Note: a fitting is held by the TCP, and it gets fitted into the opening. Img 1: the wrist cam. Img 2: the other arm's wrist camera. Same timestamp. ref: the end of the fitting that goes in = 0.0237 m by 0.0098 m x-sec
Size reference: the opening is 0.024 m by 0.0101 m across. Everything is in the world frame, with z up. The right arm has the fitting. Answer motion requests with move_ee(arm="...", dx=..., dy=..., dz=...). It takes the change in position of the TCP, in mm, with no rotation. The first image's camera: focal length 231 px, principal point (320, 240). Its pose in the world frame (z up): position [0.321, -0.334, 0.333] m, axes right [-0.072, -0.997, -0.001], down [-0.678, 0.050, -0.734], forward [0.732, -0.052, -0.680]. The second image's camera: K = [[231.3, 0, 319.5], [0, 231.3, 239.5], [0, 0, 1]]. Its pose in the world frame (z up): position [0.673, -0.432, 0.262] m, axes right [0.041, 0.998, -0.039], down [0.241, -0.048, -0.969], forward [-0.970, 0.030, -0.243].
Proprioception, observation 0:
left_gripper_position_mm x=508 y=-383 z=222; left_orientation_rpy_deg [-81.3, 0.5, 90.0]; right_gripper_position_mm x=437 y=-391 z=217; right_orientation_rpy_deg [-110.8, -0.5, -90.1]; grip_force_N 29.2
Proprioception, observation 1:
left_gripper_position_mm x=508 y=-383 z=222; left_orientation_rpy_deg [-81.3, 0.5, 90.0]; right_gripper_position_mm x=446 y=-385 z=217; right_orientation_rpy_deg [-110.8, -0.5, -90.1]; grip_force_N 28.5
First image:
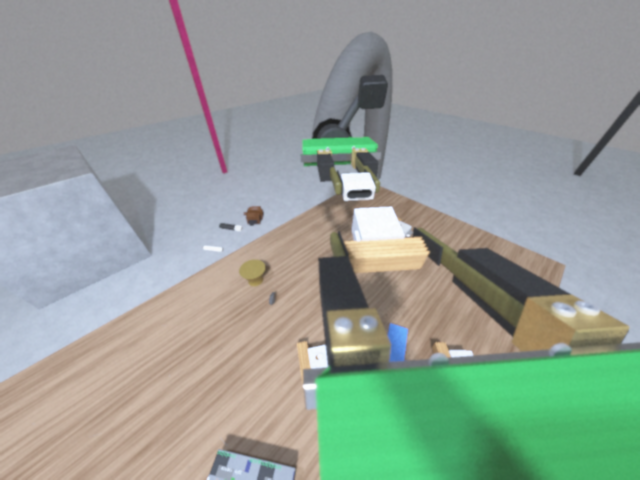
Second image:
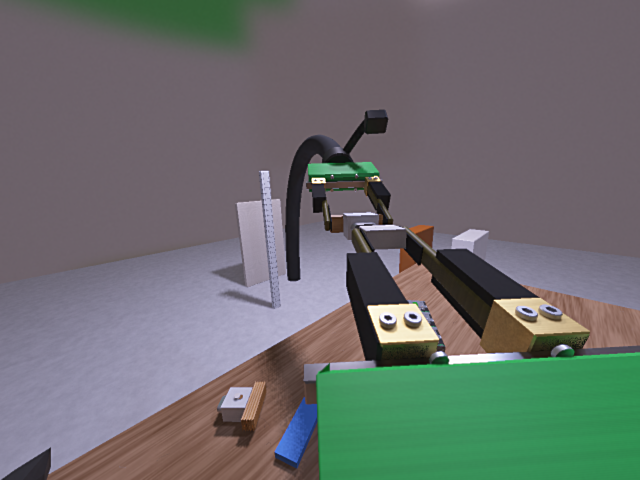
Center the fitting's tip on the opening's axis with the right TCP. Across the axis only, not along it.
move_ee(arm="right", dx=0, dy=2, dz=-1)

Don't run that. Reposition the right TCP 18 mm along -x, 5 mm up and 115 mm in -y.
move_ee(arm="right", dx=-18, dy=-115, dz=5)

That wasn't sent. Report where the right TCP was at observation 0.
x=437 y=-391 z=217

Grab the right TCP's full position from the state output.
x=446 y=-385 z=217
